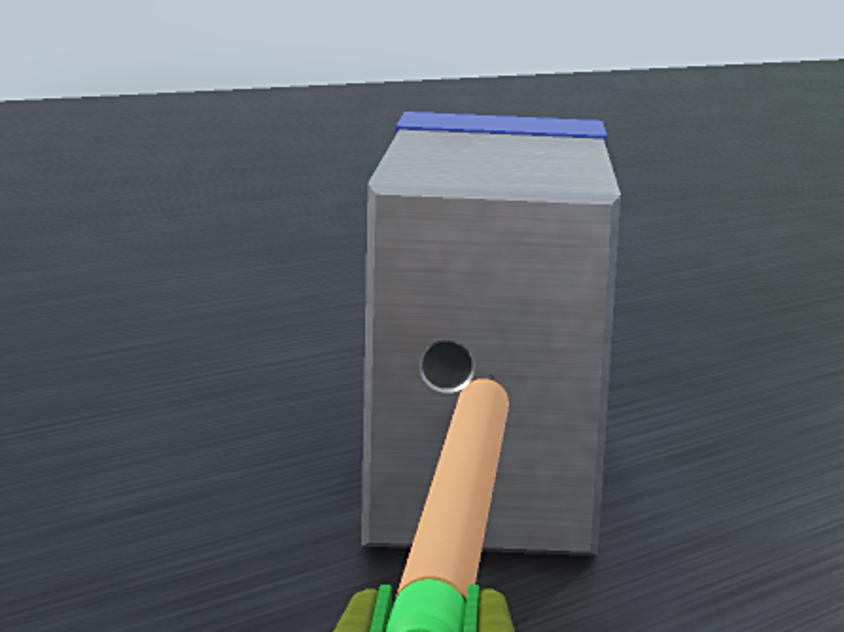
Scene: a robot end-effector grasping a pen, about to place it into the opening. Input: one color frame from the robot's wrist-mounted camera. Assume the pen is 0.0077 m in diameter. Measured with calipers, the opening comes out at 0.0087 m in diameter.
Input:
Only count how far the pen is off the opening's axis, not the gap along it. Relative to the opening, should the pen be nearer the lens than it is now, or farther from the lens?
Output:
Farther
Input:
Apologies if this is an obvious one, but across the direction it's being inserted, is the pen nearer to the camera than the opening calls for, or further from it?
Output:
nearer
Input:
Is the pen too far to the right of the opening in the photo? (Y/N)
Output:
Y
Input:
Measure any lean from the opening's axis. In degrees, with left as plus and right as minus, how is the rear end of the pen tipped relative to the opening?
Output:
+3°
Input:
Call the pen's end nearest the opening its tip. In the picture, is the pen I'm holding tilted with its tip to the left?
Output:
No
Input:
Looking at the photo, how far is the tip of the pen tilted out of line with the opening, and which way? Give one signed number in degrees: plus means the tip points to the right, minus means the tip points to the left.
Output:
3°
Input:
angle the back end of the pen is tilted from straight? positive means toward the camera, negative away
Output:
+3°
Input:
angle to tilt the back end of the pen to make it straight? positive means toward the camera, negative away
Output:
-3°
